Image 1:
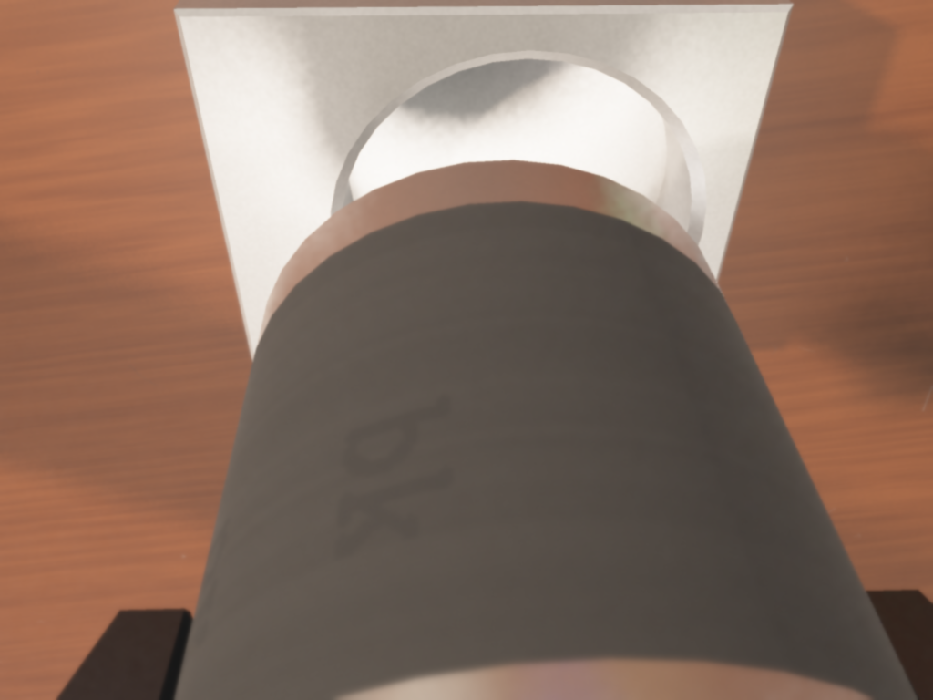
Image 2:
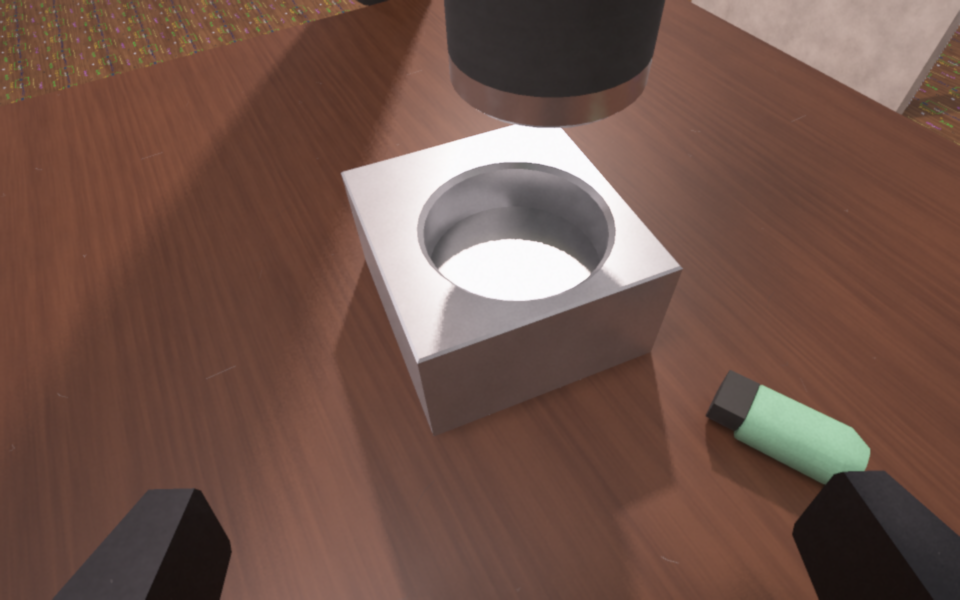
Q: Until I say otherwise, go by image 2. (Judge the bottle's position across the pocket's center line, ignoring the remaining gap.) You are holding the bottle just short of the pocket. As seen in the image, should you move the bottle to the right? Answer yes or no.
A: No
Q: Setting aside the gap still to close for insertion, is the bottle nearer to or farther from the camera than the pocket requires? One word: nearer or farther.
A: farther
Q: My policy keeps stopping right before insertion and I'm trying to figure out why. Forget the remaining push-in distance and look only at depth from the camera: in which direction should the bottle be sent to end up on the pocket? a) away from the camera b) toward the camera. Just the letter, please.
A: b
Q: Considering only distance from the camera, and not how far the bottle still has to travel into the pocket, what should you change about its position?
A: Move it closer to the camera
